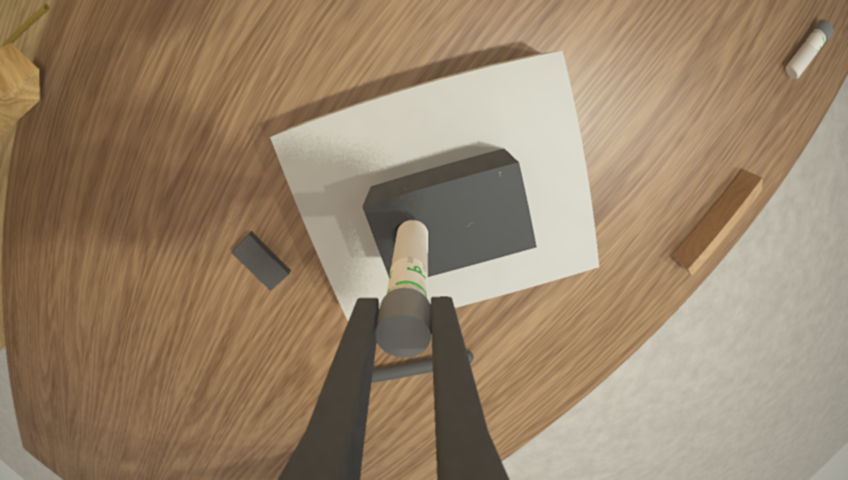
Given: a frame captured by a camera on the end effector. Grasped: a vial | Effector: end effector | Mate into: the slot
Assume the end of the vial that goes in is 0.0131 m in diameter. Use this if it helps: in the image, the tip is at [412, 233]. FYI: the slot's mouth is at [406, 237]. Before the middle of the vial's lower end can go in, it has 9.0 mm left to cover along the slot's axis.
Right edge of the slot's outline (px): [421, 238]
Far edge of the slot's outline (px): [405, 251]
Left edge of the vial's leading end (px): [399, 232]
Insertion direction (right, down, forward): [-0.01, -0.41, 0.91]
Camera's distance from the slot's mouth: 18.6 cm
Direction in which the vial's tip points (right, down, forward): [0.01, -0.44, 0.90]
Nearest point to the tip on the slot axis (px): [405, 246]
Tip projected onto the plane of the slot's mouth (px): [413, 225]

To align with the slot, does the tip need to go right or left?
Left

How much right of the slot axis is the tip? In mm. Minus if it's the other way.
2.8

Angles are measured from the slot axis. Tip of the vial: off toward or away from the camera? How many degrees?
Toward, 2°

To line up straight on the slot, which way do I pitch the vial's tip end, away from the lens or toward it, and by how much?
Away from the lens, 2°

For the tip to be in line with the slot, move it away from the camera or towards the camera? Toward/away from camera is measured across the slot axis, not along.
Away
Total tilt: 3°
